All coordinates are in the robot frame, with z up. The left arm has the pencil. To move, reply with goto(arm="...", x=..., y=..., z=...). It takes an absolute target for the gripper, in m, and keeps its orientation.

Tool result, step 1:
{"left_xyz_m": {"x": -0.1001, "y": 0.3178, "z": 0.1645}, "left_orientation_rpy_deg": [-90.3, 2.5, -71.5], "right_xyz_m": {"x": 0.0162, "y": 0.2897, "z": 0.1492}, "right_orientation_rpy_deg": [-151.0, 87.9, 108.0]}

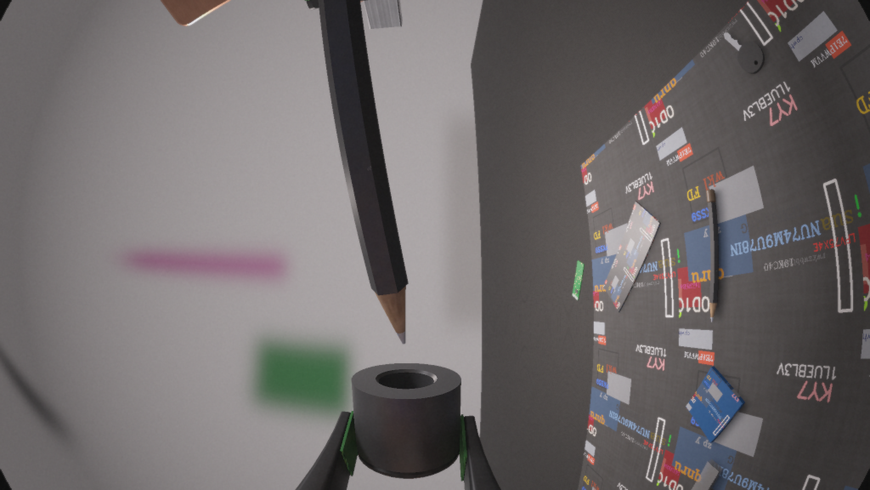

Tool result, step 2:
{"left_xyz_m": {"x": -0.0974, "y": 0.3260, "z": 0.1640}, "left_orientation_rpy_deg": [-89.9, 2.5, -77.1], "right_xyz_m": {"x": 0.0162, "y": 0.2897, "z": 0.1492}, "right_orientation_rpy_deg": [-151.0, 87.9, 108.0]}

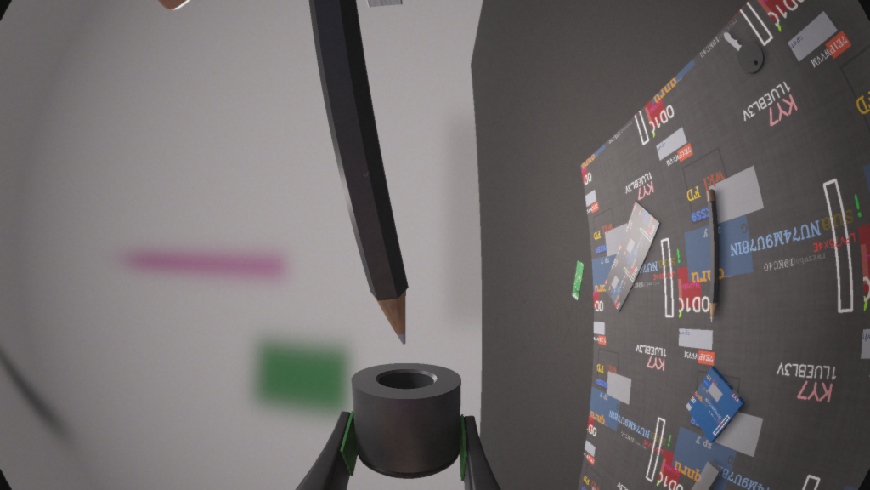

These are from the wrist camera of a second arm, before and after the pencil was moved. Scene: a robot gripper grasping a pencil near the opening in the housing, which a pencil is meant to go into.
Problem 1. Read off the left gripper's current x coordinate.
-0.0974 m
